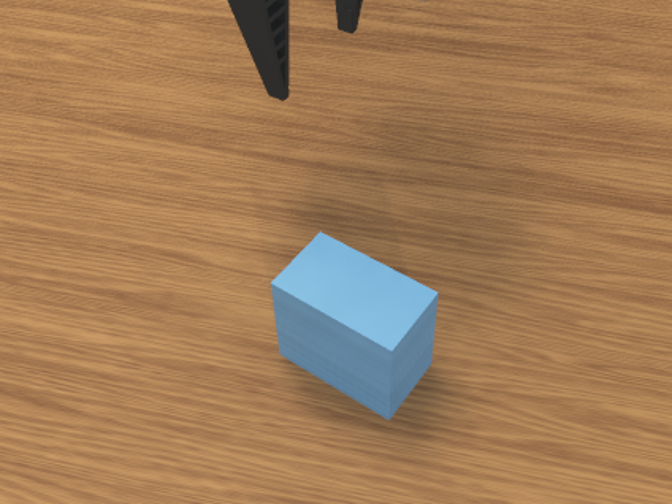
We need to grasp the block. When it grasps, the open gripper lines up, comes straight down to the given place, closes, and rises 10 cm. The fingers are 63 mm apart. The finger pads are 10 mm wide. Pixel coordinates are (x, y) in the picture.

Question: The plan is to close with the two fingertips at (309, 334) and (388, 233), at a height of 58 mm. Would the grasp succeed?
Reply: No
